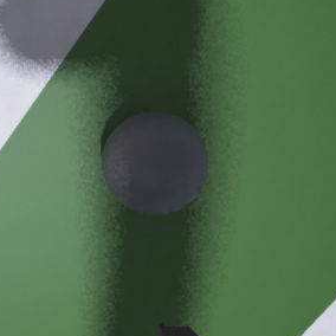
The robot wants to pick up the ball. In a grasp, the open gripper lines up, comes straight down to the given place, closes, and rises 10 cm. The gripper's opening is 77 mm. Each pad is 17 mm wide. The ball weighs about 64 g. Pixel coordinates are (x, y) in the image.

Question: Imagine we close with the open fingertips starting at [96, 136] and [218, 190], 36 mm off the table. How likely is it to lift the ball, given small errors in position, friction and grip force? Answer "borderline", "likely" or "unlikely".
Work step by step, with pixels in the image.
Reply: Way in: clear.
The fingers overlap it by 23 mm from their tips.
Width at the pads: 56 mm
Once gripped, the pads press on it about 10° from head-on.
Weight: about 64 g
Center of mass: [153, 163], 2 mm horizontally from the middle of where it's gripped
The pads can hold that.
Answer: likely
